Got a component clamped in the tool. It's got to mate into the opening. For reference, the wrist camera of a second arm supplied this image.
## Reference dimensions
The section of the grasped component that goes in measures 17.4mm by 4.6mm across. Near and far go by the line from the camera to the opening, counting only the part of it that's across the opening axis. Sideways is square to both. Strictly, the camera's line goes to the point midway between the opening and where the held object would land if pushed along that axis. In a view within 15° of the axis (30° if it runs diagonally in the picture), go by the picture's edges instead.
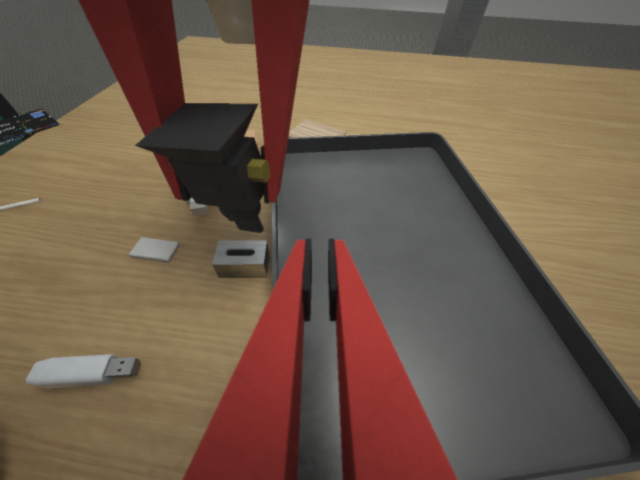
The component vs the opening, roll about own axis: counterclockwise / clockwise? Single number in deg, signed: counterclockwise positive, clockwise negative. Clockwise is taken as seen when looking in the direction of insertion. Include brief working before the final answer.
Across its tip, its midline runs from [239, 227] to [263, 230]
Matched to the opening, that would run from [238, 230] to [264, 227]
So it's rolled about 18° clockwise
So: -18
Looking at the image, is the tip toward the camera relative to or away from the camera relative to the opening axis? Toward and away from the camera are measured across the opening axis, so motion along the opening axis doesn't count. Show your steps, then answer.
Tip at [251, 228], opening at [240, 252]
Gap along the axis ≈ 14.4 mm
Pushed straight in, it lands at [255, 243]
Its miss has a component of 3.9 px away from the camera
Scale that way ≈ 1.21 px/mm
Offset = 3.9 / 1.21 = 3.2 mm
So: Away
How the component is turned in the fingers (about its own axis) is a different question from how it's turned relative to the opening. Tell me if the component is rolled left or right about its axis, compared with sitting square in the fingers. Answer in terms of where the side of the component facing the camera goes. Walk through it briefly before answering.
Across its tip, its midline runs from [239, 227] to [263, 230]
Square in the fingers, that would run from [238, 229] to [264, 227]
So it's rolled about 16° left
So: Left
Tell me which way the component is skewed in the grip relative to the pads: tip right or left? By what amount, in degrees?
Right, 9°
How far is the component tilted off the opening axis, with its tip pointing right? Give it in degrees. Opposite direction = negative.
+8
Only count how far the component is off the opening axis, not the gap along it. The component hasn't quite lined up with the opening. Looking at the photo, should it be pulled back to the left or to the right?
It should be pulled back to the left.
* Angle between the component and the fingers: 25°
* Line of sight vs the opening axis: 39°
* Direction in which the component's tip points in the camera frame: [0.13, 0.62, 0.77]
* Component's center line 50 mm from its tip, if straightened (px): [232, 157]
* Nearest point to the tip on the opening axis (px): [235, 237]
